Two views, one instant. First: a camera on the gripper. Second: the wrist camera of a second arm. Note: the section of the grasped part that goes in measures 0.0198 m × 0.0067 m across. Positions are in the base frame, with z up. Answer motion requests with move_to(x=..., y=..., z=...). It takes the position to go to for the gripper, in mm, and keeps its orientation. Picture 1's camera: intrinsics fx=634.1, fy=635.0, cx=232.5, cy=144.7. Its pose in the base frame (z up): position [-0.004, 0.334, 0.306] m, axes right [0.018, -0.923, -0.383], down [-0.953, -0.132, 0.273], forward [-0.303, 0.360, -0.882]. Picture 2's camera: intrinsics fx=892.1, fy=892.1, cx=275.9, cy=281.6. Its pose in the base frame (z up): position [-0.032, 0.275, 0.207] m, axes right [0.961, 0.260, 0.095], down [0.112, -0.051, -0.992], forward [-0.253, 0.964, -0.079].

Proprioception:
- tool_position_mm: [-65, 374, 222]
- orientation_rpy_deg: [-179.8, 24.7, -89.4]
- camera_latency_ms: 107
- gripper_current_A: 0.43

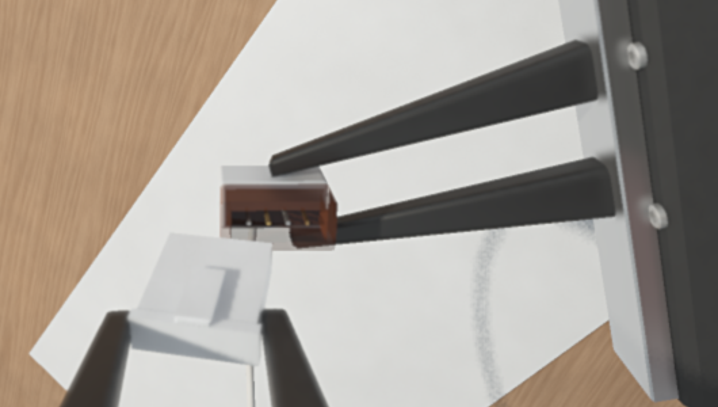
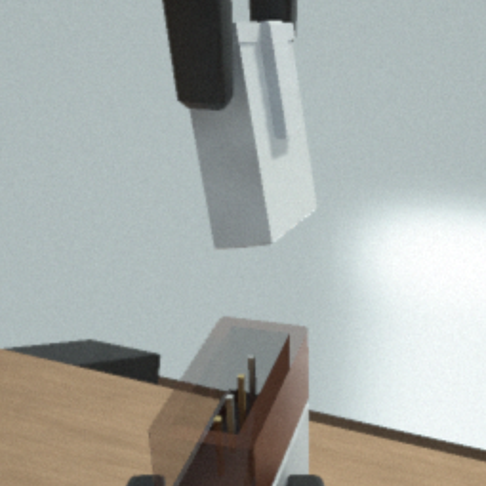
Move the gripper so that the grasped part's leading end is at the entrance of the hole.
move_to(x=-66, y=368, z=205)

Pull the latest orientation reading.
[-179.8, 24.7, -89.4]

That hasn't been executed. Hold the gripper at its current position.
move_to(x=-65, y=374, z=222)
